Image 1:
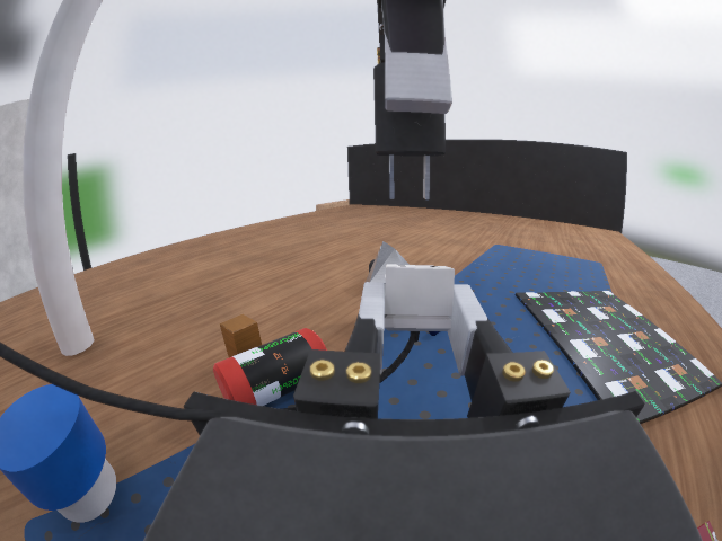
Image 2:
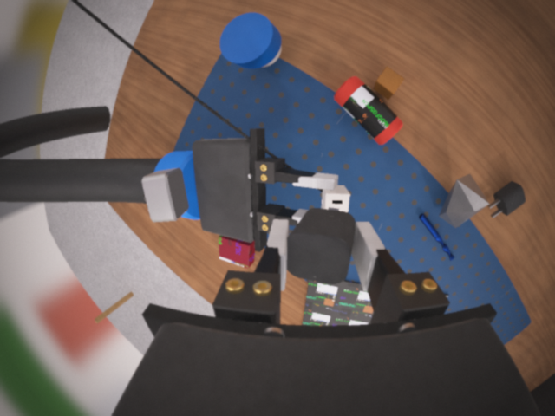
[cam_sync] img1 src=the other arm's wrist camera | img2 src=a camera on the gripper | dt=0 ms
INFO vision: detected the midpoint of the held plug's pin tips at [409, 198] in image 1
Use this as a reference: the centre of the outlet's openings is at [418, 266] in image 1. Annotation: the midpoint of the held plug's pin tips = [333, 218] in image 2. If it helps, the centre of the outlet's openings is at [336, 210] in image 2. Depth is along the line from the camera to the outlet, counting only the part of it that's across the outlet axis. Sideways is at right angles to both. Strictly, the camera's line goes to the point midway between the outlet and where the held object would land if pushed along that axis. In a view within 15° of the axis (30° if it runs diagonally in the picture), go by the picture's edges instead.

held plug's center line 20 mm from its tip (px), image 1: [408, 144]
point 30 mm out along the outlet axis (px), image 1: [419, 189]
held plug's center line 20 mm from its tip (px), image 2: [327, 232]
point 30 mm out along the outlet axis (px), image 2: [343, 229]
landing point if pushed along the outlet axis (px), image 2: [328, 204]
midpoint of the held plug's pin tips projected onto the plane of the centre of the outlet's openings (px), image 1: [407, 266]
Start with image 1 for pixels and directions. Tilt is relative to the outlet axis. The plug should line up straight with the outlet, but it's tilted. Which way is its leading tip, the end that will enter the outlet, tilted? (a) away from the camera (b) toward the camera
a
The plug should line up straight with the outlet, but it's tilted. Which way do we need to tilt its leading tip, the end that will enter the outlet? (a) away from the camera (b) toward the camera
b
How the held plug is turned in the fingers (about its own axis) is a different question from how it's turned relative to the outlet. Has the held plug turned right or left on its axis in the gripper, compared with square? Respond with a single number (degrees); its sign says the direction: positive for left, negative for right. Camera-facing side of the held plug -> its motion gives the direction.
0
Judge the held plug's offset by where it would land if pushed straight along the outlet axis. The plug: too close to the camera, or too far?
Too close
